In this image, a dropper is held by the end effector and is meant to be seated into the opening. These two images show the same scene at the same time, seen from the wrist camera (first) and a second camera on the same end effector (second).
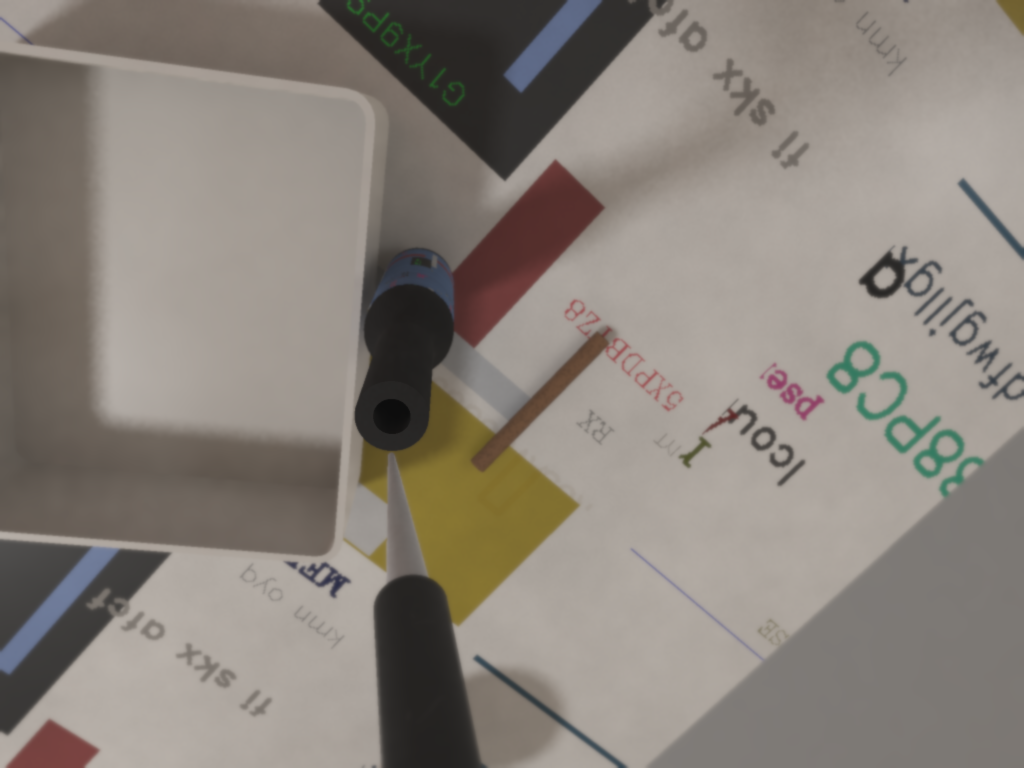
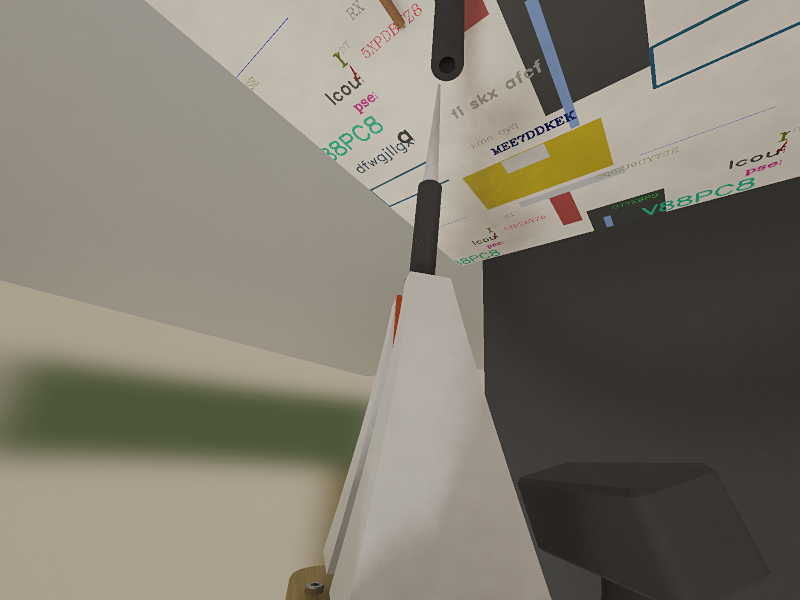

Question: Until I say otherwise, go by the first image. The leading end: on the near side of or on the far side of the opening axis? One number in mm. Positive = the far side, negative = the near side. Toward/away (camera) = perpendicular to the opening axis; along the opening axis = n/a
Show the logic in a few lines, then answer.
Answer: The first image: leading end at (391,455), opening at (391,416)
The second image: leading end at (439,85), opening at (447,65)
Let g be the gap along the axis, d the offset away from the first image's camera, and s the offset to the right in the first image
s ≈ 1.2 mm
In the first image it looks 6.8 mm out along the axis: 0.34 g + 0.94 d - 0.01 s = 6.8
In the second image it looks 6.8 mm out along the axis: 0.54 g - 0.37 d + 0.75 s = 6.8
Solving: g = 12.7 mm, d = 2.6 mm
Answer: 2.6

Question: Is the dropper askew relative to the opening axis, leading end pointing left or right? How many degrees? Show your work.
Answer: Leading end at (391,455)
50 mm back along its center line: (411,612)
If it were straight, that would be at (363,613)
The difference has a component of 47.5 px right
At about 8.36 px/mm, that's 47.5 / 8.36 = 5.7 mm
Its rear end leans asin(5.7 / 50) = 7° that way, so its leading end points left
Answer: left, 7 degrees

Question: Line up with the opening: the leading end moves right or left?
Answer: left
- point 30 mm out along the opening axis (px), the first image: (379,480)
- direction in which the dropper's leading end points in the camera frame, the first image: [-0.18, -0.30, 0.94]
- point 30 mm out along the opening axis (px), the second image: (445,115)
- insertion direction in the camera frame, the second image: [0.08, -0.92, 0.38]
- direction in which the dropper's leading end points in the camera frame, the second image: [0.10, -0.96, 0.27]
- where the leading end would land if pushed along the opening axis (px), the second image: (440,65)
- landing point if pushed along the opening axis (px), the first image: (395,430)
